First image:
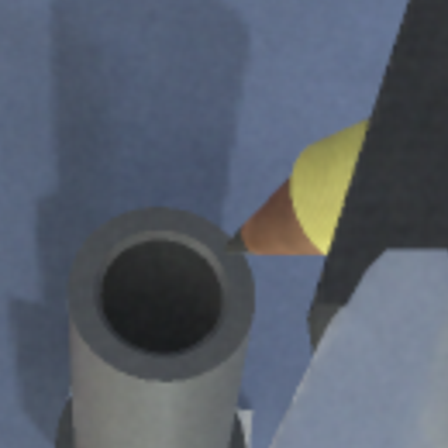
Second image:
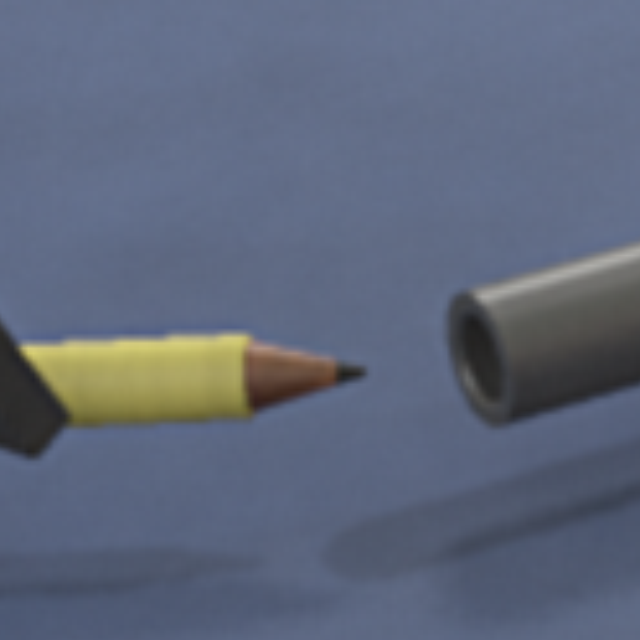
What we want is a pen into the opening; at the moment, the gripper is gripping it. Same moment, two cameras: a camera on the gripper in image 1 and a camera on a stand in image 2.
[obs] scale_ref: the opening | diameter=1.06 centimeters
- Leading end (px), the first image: (229, 247)
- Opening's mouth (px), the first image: (161, 292)
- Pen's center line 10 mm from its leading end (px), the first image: (310, 214)
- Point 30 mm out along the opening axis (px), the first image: (176, 129)
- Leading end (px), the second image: (366, 371)
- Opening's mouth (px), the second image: (479, 360)
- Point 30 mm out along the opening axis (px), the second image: (242, 429)
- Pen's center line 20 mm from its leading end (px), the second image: (194, 380)
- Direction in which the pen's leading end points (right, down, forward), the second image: [1.00, -0.05, -0.08]
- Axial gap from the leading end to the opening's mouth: 11.8 mm
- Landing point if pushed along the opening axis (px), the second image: (458, 345)
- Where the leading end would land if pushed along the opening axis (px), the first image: (221, 304)
